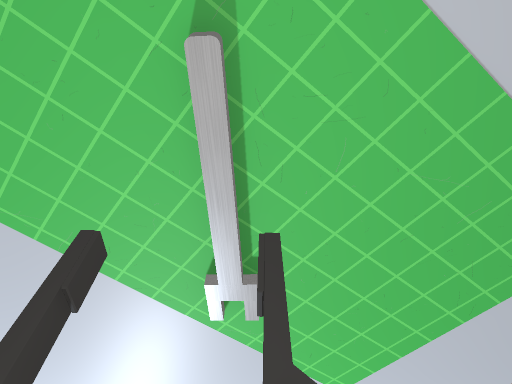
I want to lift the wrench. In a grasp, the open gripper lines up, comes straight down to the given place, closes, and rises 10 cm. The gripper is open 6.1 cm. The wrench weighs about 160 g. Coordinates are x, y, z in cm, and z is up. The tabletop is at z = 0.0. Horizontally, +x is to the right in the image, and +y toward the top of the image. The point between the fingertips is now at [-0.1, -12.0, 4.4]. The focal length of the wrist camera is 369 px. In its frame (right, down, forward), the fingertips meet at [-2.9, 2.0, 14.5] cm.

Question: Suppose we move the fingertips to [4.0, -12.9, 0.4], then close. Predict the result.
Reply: A finger hits the wrench on the way in.

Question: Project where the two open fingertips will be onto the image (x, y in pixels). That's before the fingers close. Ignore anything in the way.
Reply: [220, 203] and [343, 205]
